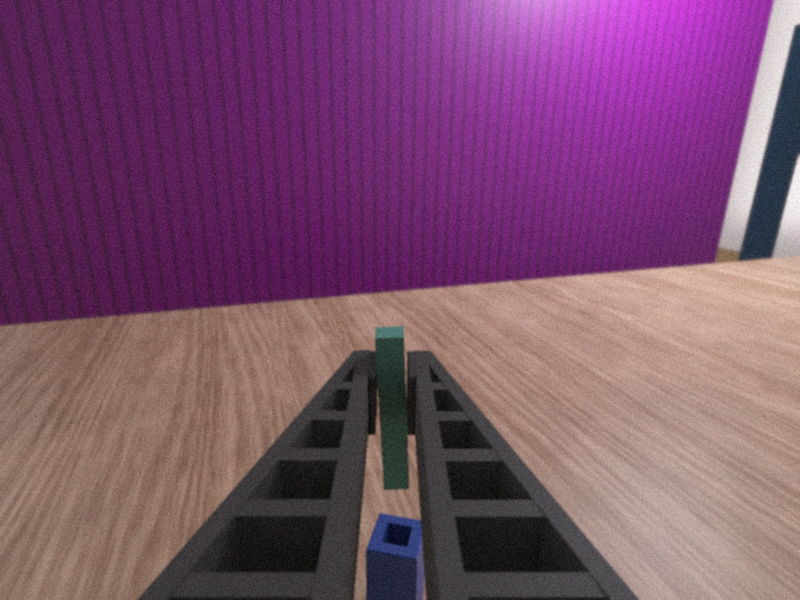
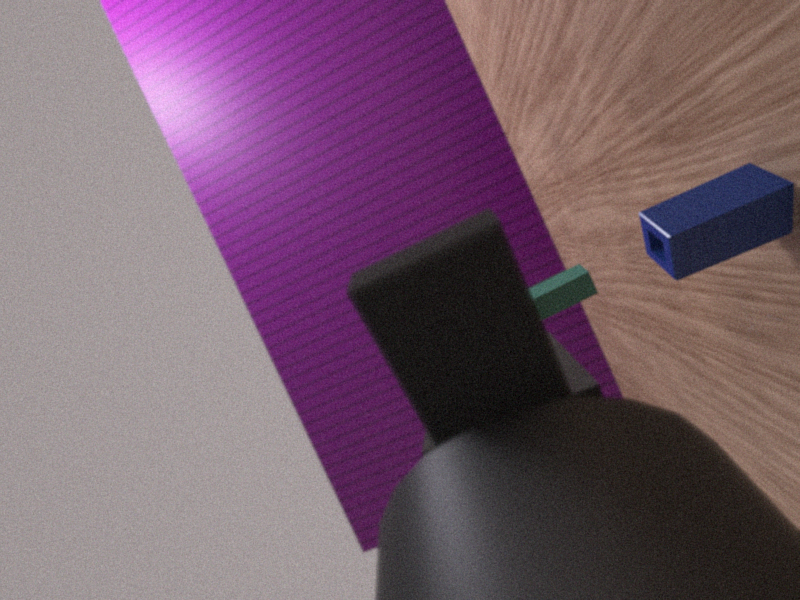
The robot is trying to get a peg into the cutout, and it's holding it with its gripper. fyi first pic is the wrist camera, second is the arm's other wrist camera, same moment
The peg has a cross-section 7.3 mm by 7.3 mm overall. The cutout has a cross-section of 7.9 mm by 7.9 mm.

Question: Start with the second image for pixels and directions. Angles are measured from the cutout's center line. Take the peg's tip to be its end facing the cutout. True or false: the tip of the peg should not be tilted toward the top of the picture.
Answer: True
